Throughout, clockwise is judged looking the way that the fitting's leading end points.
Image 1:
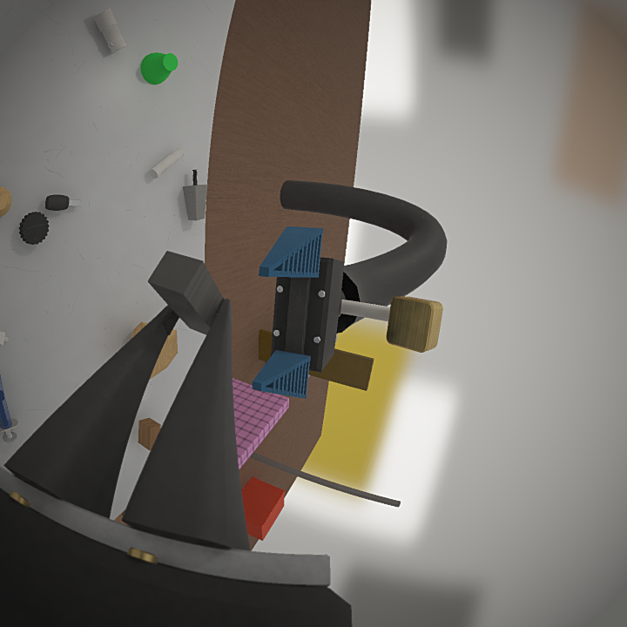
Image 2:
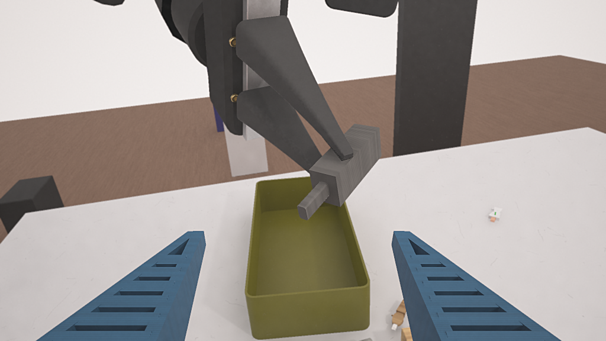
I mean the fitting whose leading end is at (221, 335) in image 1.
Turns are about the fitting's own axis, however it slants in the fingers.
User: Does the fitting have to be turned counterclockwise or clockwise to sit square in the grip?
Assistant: Counterclockwise
